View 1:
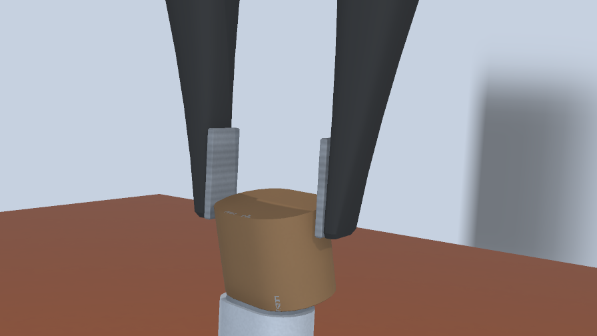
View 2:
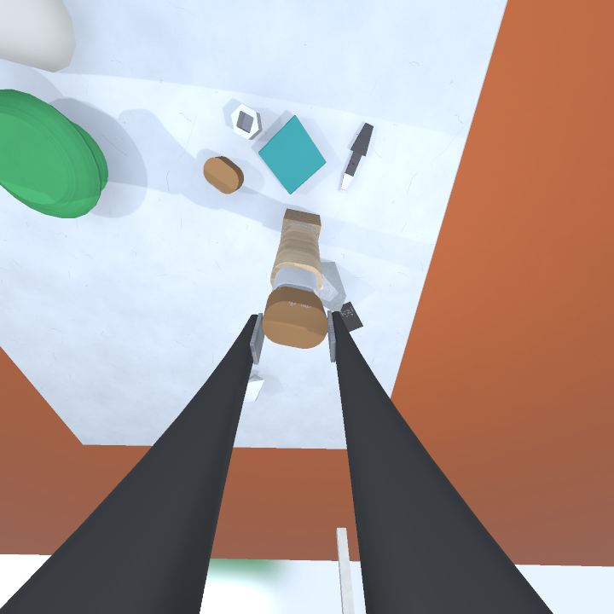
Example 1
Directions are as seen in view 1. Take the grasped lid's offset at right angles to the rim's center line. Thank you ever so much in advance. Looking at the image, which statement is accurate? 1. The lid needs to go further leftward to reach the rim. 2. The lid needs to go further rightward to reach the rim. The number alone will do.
1
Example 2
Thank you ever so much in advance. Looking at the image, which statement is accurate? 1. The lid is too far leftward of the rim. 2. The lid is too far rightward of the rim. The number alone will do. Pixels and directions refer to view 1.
2
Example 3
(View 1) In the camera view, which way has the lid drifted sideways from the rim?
To the right
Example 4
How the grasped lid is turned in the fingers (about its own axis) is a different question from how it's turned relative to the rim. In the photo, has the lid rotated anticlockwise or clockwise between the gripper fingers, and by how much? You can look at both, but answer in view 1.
It has rotated 17° clockwise between the fingers.
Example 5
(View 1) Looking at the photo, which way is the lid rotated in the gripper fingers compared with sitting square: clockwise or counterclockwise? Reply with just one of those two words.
clockwise
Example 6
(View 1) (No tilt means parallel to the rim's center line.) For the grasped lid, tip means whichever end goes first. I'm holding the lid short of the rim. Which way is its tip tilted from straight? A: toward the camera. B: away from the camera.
B
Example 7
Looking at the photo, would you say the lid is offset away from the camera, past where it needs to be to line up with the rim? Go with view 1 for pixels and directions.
Yes
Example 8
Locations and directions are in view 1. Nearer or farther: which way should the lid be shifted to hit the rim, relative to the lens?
Nearer
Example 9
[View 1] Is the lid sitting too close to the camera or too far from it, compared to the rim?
Too far
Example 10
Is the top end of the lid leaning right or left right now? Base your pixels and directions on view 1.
Left
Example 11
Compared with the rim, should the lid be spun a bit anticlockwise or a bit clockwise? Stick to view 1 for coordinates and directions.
anticlockwise
